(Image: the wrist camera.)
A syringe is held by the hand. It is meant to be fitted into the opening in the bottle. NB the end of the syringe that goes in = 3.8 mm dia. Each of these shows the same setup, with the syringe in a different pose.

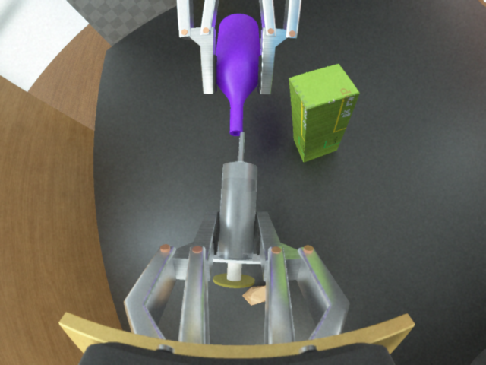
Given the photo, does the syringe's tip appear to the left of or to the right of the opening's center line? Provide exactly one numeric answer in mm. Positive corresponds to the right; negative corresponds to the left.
+4.1

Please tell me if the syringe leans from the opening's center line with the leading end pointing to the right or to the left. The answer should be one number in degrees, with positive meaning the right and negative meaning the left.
+2.9

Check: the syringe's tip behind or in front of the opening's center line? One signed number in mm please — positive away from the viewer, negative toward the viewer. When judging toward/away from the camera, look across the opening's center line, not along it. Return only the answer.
-1.6

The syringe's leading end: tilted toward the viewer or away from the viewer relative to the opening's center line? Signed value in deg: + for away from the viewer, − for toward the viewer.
-5.3

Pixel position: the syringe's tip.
(242, 132)

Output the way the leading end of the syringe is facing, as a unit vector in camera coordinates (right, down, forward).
[0.06, -0.99, 0.15]

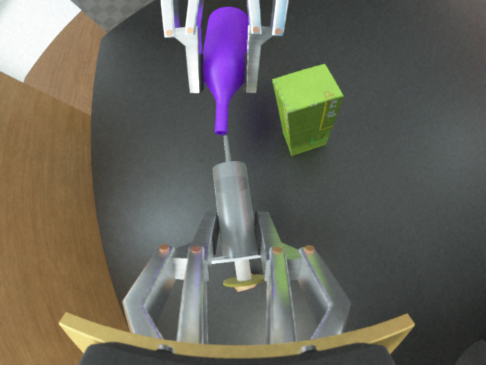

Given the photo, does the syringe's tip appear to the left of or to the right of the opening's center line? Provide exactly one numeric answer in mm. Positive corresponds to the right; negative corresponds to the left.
+3.1

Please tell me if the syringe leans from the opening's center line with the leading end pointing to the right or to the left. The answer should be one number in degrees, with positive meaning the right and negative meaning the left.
-7.9

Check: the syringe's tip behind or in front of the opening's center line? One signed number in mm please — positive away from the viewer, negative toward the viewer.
+0.3

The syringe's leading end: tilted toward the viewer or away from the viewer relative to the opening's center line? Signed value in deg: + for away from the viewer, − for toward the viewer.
+7.3

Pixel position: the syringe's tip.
(225, 136)

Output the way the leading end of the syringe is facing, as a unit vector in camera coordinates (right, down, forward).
[-0.14, -0.96, 0.25]

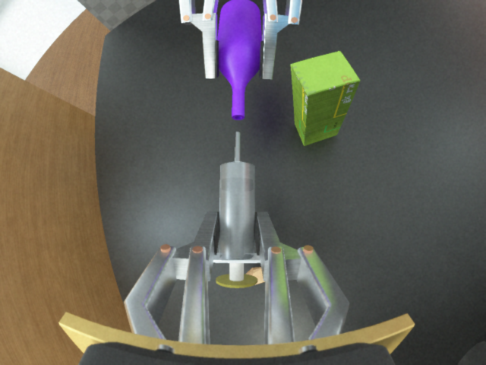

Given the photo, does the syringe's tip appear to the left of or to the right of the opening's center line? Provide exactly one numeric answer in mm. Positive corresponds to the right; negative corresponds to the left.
0.0

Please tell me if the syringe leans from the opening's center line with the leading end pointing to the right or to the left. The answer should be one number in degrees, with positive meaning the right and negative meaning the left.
0.0

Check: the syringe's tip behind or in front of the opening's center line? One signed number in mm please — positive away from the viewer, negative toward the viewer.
0.0

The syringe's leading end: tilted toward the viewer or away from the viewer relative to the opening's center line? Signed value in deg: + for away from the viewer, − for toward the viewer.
0.0

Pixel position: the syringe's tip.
(238, 132)

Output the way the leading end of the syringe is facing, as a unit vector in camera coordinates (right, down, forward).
[0.01, -0.99, 0.15]

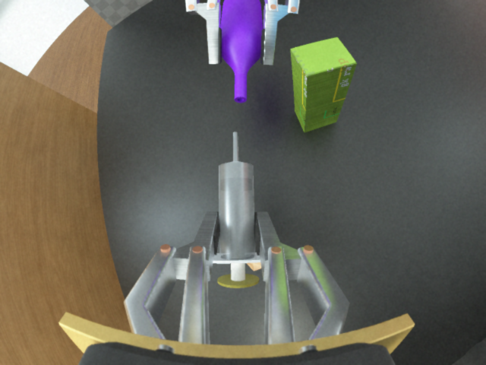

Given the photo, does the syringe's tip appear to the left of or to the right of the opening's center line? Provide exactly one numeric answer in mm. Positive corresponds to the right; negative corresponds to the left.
-3.1

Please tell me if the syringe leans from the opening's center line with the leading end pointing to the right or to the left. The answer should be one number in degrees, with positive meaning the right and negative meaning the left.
-1.6

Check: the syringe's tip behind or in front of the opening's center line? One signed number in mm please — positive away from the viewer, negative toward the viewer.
-0.3

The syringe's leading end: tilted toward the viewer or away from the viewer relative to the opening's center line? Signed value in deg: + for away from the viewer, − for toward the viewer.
-0.4

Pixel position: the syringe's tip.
(235, 132)

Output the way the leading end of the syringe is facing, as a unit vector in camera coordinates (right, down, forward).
[-0.02, -0.99, 0.15]
